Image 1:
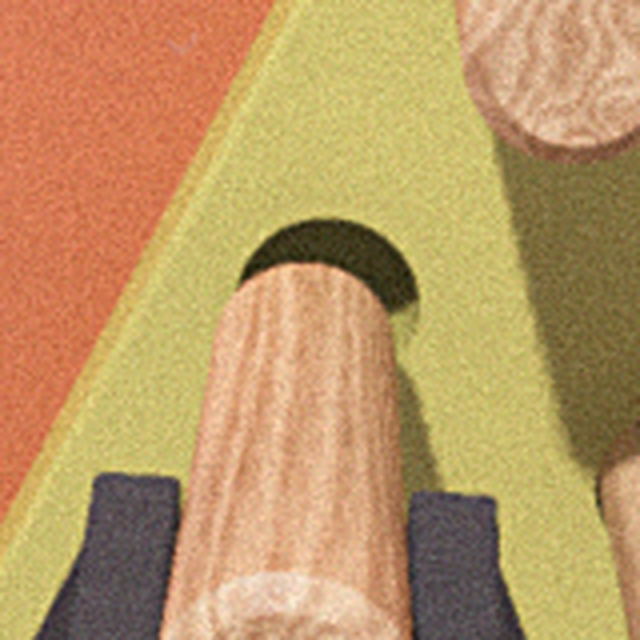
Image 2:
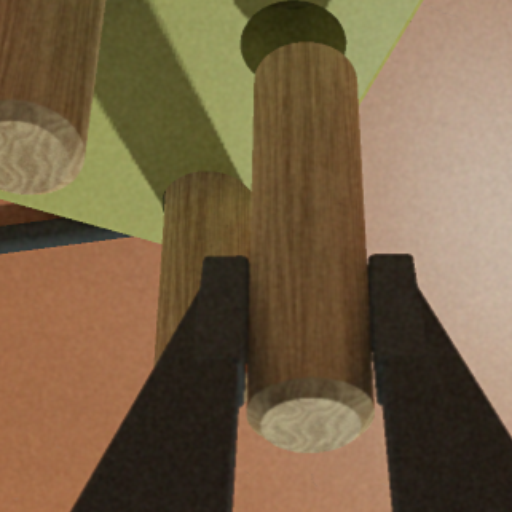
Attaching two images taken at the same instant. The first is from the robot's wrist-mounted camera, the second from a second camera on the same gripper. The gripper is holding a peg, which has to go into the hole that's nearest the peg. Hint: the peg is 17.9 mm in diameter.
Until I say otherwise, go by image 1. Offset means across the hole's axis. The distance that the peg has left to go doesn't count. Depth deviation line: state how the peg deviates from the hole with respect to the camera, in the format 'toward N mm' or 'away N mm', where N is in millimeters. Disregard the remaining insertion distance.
away 1 mm
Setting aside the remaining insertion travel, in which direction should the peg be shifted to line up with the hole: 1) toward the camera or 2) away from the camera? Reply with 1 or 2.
1
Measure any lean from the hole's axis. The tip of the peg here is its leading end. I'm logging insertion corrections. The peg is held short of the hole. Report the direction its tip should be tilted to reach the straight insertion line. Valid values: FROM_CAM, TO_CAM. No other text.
TO_CAM
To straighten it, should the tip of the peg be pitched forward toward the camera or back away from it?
The tip should be pitched forward toward the camera.
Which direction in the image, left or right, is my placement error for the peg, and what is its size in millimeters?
Left, 2 mm
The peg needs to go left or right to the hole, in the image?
Right
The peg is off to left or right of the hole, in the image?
Left
